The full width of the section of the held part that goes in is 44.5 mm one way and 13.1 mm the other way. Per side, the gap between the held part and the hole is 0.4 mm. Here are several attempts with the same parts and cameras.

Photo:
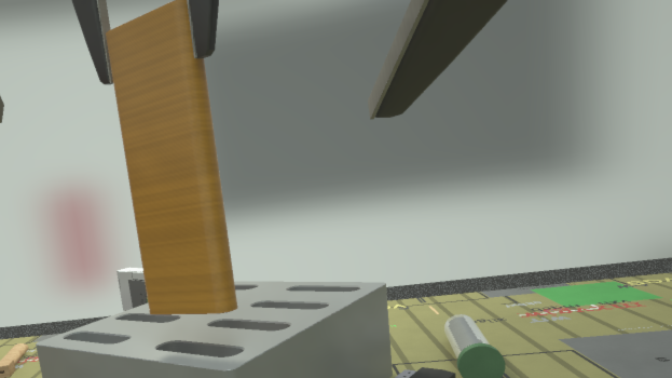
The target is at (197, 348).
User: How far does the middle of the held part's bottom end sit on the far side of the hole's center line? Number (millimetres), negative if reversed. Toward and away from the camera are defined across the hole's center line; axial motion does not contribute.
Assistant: 0

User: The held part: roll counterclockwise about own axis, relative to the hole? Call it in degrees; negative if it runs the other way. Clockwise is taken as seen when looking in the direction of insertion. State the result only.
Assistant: 3

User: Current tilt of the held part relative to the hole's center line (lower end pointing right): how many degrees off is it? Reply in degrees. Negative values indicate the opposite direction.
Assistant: 0

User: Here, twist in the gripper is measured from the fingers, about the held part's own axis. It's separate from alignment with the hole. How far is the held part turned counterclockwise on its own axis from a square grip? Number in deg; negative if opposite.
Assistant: 0
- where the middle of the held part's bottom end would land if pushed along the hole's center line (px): (197, 348)

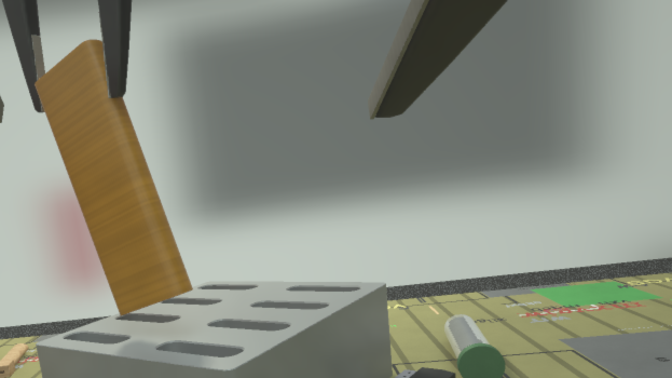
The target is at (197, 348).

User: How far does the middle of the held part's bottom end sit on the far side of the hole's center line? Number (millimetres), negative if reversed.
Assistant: 28

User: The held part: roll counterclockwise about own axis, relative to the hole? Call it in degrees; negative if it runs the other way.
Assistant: 5

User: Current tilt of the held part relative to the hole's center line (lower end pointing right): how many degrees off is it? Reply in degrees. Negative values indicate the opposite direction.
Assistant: 12

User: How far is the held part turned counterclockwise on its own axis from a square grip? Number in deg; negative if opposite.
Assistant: 5
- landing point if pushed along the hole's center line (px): (160, 337)

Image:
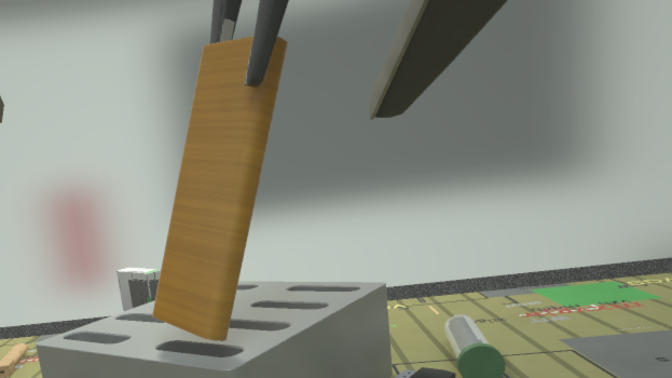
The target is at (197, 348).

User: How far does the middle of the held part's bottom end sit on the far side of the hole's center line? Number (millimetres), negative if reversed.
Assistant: 3

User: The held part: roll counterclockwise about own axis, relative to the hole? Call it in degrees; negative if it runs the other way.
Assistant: -11

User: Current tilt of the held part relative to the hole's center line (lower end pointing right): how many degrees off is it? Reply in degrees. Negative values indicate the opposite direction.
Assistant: -19

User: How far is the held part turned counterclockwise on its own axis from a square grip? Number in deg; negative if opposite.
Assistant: 21
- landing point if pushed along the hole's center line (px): (190, 347)

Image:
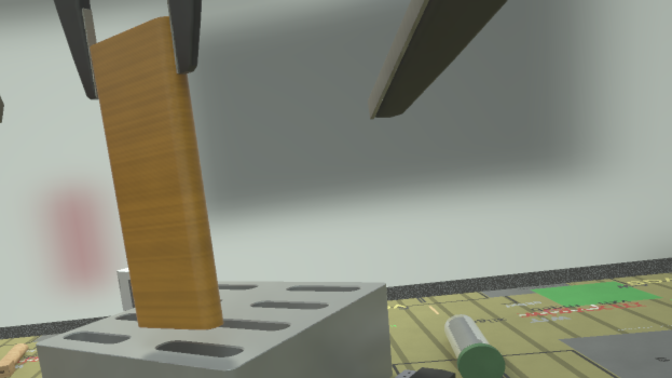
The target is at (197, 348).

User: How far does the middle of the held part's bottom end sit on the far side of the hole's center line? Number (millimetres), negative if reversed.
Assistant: 2

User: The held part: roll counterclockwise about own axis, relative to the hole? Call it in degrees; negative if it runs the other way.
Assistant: 2

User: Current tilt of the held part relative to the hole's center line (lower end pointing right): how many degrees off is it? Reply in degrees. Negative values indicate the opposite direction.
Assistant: 1

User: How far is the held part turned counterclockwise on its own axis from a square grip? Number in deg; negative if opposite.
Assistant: 0
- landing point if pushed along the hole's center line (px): (183, 349)

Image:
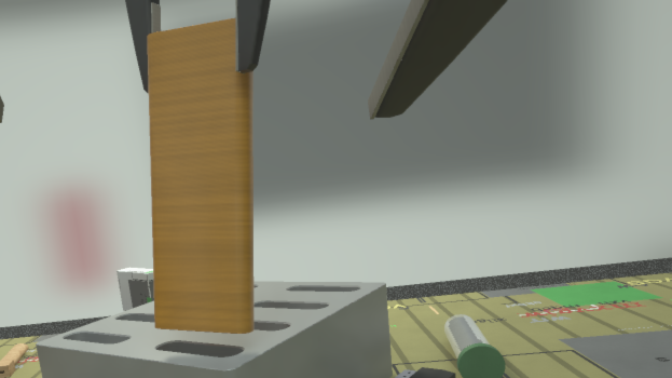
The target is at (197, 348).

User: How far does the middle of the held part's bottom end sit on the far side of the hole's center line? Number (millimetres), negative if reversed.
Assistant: -6

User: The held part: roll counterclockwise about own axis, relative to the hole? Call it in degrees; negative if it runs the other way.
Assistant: 17

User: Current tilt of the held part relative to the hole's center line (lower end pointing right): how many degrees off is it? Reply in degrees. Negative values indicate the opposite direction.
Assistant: -7

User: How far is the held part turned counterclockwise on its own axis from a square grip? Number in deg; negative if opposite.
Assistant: 17
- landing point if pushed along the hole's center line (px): (206, 351)

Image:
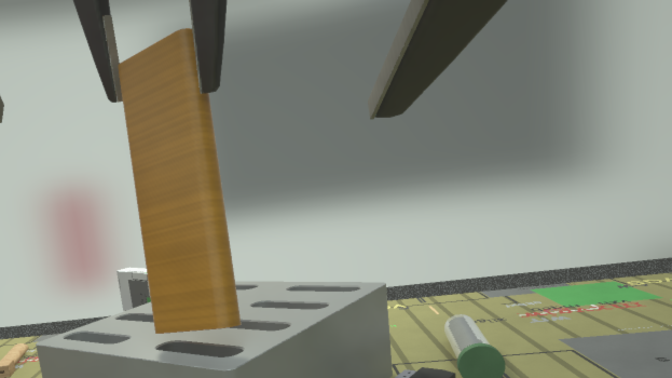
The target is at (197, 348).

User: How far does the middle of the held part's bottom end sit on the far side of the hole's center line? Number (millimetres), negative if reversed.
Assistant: -3

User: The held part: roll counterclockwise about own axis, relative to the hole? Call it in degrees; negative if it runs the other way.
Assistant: 0

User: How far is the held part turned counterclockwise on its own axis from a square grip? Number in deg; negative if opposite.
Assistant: -2
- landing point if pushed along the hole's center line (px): (199, 349)

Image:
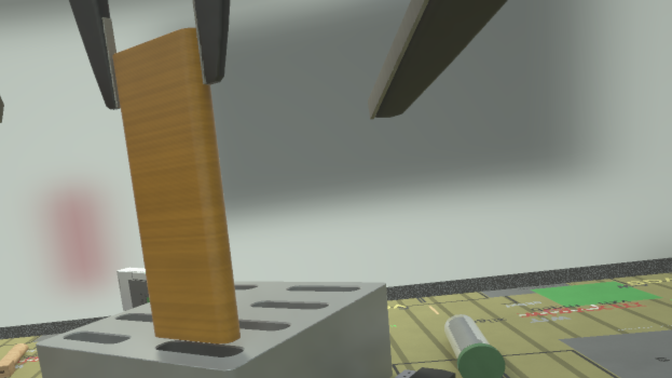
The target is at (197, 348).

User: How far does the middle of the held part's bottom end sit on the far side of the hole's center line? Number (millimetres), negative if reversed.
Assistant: 0

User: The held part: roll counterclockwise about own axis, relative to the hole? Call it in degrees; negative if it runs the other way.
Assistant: 0

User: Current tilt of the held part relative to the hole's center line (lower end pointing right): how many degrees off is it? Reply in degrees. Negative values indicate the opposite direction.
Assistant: 0

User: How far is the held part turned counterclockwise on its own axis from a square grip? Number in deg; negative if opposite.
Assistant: -5
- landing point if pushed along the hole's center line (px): (197, 348)

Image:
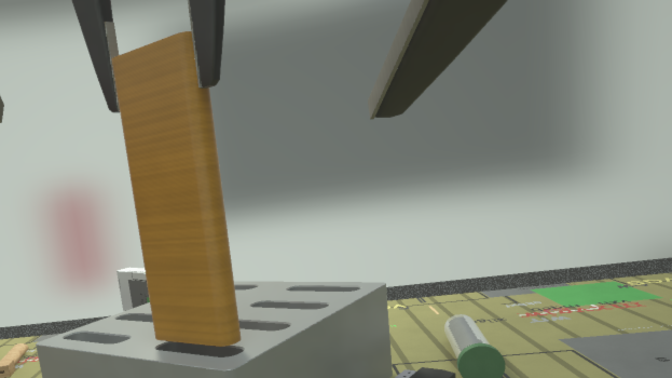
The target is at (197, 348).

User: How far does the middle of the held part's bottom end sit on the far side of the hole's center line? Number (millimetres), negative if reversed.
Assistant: 0

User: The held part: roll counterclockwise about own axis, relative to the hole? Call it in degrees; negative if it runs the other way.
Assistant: 0

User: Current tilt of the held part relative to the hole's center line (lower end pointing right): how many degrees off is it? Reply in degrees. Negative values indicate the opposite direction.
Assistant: 0

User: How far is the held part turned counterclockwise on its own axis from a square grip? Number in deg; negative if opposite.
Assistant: 0
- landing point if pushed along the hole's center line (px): (197, 348)
